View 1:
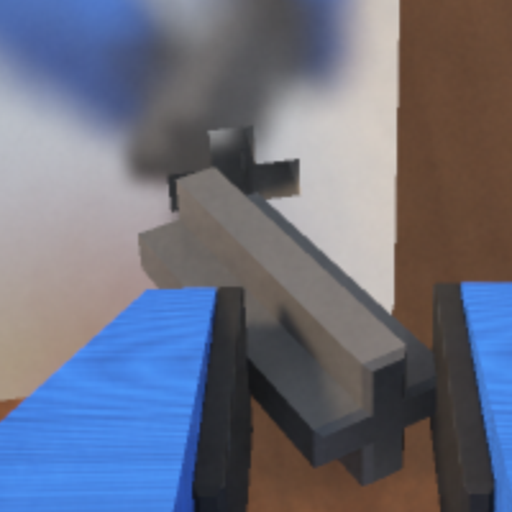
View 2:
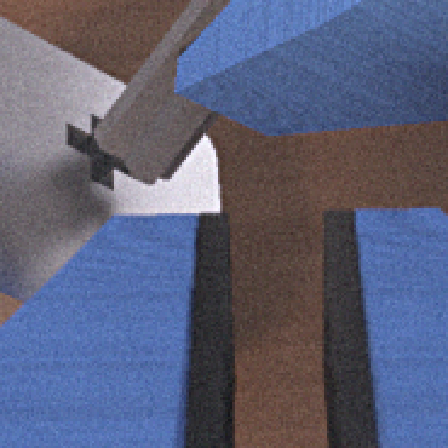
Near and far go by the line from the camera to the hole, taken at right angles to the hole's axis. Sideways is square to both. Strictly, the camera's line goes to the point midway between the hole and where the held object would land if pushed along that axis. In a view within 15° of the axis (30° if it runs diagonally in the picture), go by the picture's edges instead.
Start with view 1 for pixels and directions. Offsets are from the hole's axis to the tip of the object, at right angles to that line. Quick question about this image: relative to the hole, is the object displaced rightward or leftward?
It's displaced leftward.
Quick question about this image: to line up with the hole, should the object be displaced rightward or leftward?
It should be displaced rightward.
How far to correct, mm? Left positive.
-4.8 mm
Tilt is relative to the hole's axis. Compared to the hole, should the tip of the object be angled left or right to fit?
Right.
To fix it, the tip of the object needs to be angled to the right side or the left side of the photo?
It needs to be angled to the right side.
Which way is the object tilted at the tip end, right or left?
Left
